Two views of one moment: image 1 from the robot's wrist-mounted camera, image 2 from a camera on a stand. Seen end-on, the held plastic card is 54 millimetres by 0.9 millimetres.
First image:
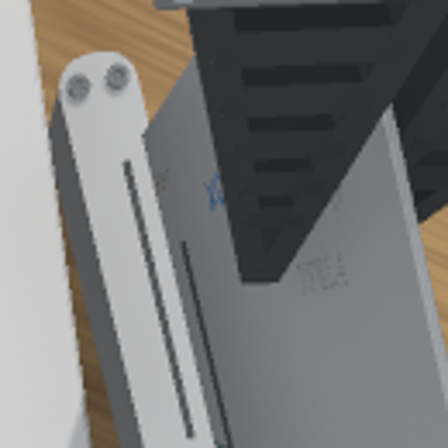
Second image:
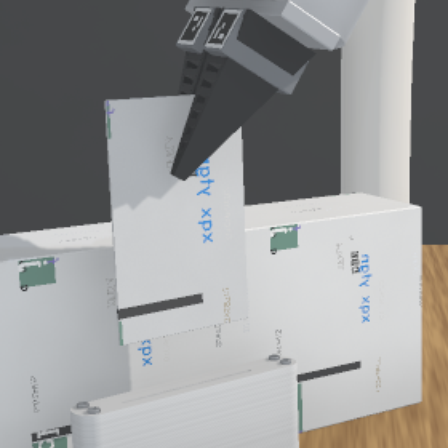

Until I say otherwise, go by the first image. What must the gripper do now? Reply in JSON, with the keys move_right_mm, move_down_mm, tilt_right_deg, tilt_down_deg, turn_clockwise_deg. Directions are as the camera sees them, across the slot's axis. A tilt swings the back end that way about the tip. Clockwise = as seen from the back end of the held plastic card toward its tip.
{"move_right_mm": 0.0, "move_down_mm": 0.0, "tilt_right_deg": 0, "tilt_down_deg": 0, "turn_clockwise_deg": 0}

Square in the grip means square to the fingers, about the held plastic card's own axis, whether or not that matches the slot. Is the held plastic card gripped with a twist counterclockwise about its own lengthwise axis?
Yes
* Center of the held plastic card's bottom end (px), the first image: x=181, y=292
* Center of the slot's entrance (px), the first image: x=159, y=301
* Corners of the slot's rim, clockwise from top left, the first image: x=122, y=165, x=130, y=163, x=194, y=434, x=186, y=436
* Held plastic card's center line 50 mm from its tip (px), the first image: x=269, y=257
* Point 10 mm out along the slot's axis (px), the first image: x=168, y=297
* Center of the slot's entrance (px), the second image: x=188, y=385
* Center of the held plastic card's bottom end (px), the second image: x=186, y=331
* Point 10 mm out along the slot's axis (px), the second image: x=187, y=360
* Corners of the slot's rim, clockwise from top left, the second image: x=123, y=401, x=247, y=370, x=249, y=371, x=125, y=402
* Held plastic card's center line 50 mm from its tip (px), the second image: x=180, y=196
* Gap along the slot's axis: 21.0 mm
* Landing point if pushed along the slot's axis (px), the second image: x=188, y=385
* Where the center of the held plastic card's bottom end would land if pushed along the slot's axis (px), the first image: x=158, y=301
